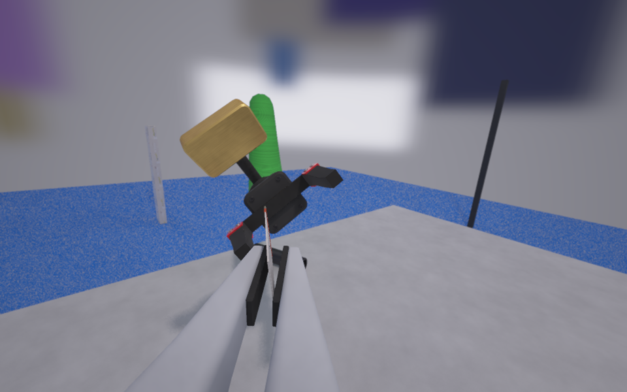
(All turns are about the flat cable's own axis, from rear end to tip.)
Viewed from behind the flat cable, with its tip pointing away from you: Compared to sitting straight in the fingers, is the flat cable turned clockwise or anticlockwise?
Anticlockwise

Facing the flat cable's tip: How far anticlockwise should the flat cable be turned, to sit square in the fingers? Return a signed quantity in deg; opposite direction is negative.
8

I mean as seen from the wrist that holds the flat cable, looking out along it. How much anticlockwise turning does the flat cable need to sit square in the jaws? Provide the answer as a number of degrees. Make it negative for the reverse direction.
-8
